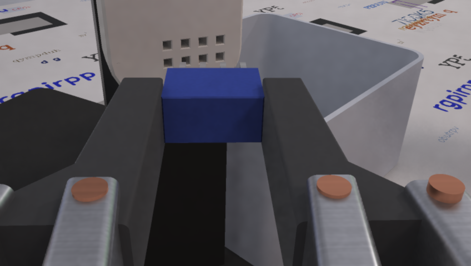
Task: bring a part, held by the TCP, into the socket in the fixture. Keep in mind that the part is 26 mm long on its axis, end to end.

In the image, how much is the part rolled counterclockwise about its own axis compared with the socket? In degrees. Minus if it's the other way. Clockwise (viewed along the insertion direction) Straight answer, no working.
0
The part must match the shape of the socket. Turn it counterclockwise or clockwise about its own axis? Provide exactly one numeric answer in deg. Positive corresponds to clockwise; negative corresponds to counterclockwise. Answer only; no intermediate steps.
0
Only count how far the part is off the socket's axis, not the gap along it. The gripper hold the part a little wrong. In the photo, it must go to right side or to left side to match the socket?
Left side
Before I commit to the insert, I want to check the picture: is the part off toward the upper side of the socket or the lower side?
It's off toward the lower side in the picture.
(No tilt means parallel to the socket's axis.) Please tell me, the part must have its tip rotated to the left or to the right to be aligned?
To the left.
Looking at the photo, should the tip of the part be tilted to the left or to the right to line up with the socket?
To the left.
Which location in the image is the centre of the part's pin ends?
(213, 74)
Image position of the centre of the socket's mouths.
(194, 51)
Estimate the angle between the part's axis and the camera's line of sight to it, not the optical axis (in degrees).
23
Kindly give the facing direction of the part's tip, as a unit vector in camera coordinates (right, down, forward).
[-0.05, -0.50, 0.86]
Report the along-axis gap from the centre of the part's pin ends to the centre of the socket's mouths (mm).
13
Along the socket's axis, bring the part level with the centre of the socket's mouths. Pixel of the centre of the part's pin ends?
(197, 56)
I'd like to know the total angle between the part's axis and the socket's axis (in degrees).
19
